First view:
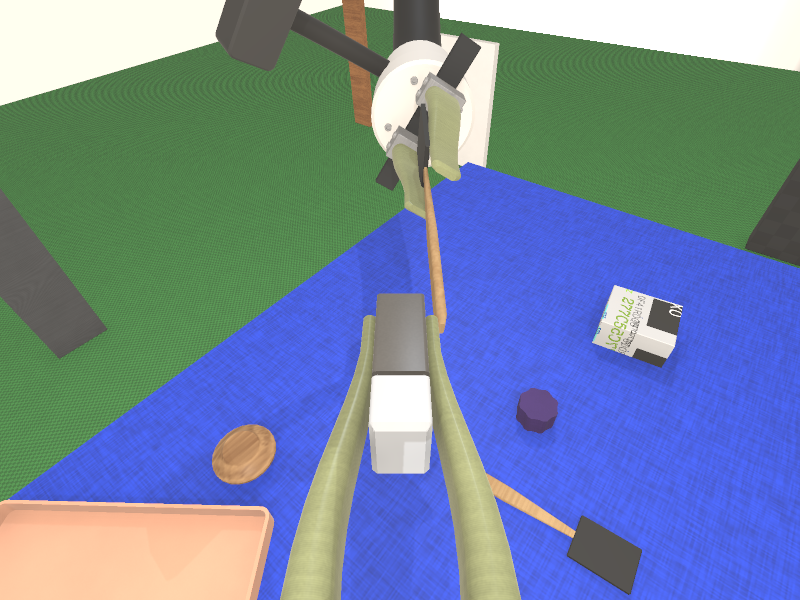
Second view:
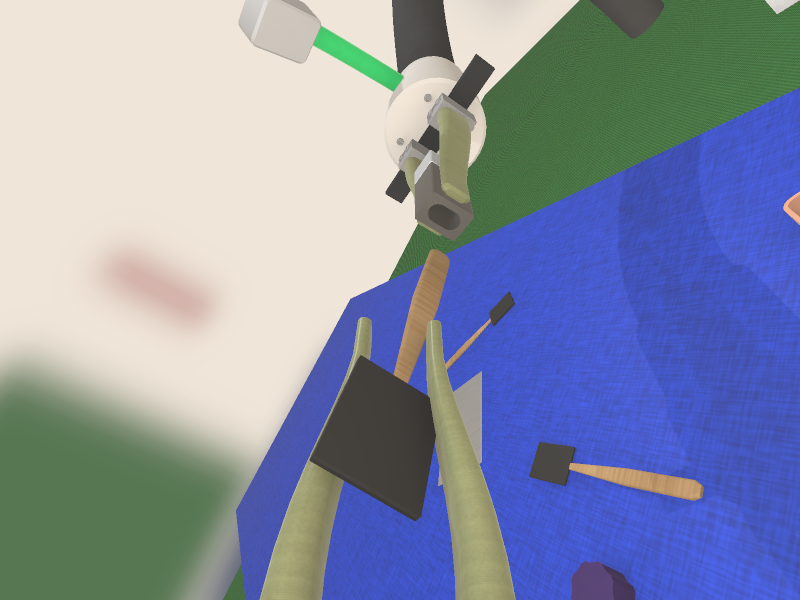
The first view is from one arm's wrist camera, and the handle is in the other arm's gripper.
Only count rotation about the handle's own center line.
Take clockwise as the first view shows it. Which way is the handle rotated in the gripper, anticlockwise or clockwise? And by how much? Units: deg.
Anticlockwise, 29°
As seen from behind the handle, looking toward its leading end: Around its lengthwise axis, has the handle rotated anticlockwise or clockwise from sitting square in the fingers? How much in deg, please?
Clockwise, 29°
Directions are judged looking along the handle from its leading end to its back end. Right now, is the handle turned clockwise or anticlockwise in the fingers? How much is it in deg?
Anticlockwise, 29°
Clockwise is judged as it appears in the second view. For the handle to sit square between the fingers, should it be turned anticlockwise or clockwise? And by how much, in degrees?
Anticlockwise, 29°
